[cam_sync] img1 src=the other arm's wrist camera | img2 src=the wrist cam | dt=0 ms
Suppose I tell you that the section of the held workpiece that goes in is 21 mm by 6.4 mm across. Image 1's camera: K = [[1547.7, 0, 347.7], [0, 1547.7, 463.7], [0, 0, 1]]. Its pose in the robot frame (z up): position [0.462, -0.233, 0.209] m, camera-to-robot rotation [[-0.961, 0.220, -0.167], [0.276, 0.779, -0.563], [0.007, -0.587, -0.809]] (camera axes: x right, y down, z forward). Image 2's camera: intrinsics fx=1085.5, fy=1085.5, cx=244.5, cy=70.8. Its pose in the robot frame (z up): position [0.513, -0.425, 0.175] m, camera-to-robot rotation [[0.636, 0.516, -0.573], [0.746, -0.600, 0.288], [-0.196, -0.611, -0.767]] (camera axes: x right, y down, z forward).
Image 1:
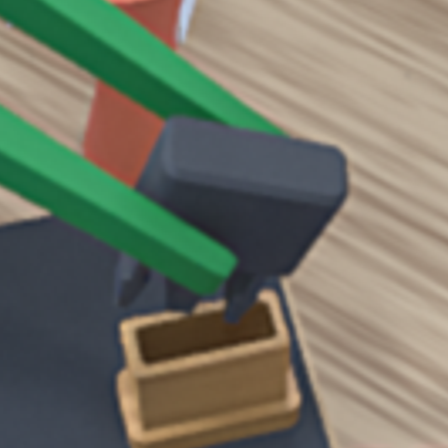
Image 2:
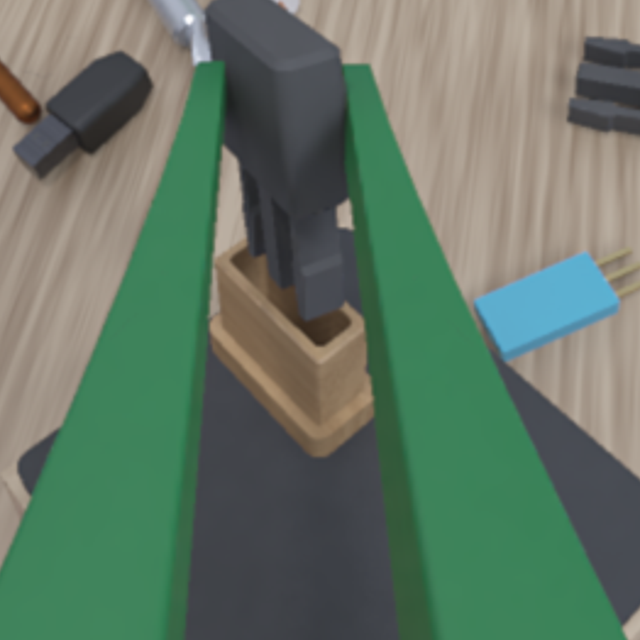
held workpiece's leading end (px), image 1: (177, 295)
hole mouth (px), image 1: (205, 332)
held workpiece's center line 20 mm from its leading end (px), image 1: (214, 234)
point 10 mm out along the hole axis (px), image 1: (204, 299)
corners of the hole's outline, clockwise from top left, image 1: (132, 327), (267, 298), (279, 337), (142, 366)
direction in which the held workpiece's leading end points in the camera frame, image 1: [-0.35, 0.34, 0.87]
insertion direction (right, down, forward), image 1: [-0.06, 0.42, 0.90]
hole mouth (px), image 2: (289, 290)
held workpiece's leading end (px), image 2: (294, 277)
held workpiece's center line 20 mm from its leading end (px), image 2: (282, 160)
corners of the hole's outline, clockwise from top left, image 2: (226, 259), (261, 234), (355, 322), (319, 350)
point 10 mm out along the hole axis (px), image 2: (288, 251)
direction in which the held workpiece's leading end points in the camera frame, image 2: [0.10, 0.89, 0.45]
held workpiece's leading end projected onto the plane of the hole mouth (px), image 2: (295, 313)
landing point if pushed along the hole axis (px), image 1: (179, 326)
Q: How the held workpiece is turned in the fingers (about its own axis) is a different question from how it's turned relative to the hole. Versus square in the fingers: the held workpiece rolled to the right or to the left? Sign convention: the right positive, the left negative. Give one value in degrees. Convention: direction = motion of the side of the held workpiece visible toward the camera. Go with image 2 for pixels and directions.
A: 26
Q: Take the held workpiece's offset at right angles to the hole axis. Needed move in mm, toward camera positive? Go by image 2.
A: -4.1 mm
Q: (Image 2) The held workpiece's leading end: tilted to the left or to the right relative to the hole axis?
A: right
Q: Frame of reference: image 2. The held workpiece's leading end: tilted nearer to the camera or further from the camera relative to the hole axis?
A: nearer
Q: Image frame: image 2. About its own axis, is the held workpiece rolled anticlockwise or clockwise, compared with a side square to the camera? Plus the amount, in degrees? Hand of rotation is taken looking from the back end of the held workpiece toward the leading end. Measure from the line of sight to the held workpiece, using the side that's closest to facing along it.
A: 23° anticlockwise
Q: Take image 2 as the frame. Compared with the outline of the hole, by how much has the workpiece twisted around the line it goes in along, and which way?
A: Clockwise, 14°.
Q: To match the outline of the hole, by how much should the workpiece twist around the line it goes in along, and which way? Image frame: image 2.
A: Anticlockwise, 14°.
